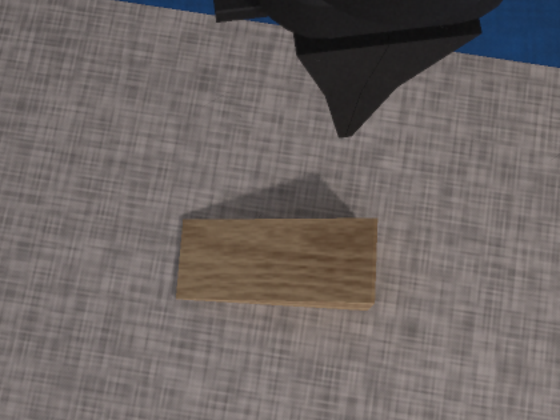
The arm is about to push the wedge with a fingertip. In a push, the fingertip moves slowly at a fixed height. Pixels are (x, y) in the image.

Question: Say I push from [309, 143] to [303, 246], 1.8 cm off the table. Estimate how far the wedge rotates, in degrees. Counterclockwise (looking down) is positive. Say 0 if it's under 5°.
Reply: 0
